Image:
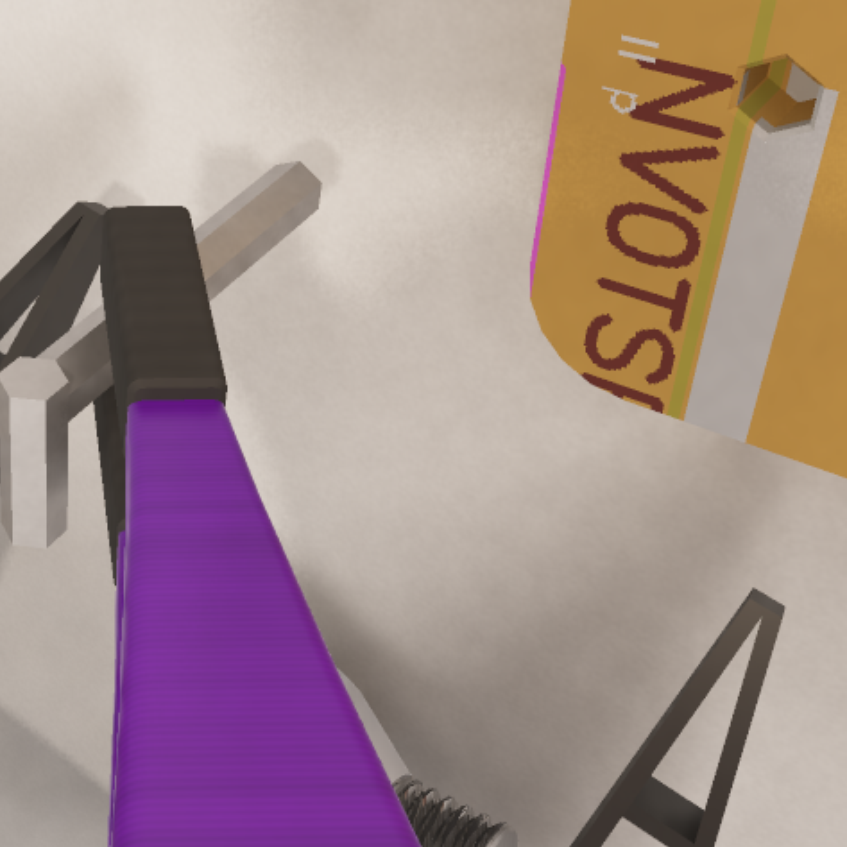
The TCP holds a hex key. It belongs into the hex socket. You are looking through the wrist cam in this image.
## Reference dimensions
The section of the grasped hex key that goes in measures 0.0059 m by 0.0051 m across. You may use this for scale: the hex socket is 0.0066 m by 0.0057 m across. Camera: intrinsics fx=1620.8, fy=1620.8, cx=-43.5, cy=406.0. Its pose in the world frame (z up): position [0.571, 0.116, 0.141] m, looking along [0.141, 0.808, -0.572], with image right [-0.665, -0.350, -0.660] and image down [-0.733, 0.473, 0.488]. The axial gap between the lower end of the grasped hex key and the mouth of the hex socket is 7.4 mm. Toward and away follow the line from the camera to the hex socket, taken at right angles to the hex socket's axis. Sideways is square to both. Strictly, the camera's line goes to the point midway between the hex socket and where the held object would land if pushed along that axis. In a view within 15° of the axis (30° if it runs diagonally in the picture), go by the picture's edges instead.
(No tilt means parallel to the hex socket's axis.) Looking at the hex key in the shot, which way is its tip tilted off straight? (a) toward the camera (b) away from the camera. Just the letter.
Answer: a
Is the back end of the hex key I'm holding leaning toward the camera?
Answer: No.
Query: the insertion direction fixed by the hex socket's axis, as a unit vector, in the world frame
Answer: [0.00, 0.00, -1.00]
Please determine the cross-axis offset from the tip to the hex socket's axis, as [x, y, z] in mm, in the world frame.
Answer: [-22.8, -34.4, 0.0]
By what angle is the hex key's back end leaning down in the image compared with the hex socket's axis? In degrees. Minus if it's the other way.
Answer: 1.5
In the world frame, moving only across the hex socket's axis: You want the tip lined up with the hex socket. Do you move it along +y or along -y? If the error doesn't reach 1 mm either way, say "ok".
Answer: -y
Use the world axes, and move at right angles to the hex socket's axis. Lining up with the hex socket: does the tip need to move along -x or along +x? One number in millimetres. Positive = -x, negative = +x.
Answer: 22.8
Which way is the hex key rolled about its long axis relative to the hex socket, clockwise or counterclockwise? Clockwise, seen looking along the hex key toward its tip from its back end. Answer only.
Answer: clockwise
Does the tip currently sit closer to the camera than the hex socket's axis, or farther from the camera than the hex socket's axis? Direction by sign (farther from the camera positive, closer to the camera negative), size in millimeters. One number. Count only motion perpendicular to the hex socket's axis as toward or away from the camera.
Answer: 35.5
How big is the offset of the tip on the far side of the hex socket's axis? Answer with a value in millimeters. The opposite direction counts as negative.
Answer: 35.5
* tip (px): [299, 185]
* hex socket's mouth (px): [775, 98]
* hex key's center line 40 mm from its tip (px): [36, 402]
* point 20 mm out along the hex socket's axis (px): [672, 203]
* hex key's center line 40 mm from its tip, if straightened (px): [35, 386]
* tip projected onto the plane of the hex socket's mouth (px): [339, 154]
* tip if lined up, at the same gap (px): [739, 135]
